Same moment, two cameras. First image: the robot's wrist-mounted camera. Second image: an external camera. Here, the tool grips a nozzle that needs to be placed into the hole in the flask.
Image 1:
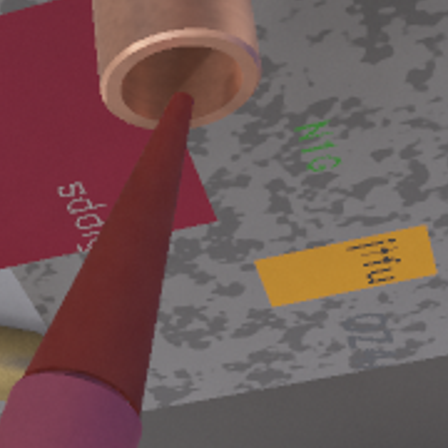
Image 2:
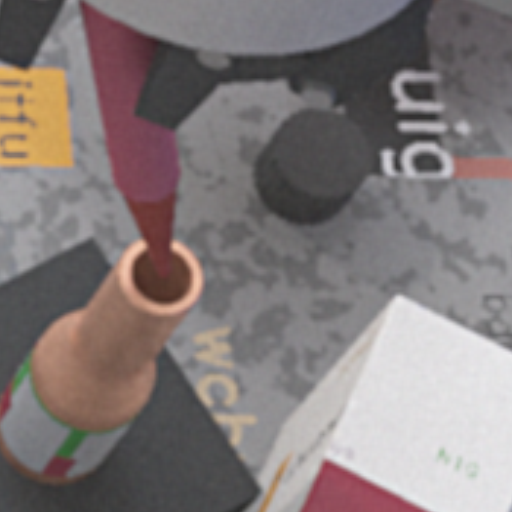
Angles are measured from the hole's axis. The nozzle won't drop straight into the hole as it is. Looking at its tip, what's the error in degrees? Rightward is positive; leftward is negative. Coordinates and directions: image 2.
+19°

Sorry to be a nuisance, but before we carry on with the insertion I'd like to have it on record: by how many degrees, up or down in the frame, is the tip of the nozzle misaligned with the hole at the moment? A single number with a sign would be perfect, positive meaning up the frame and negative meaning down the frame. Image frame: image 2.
-8°
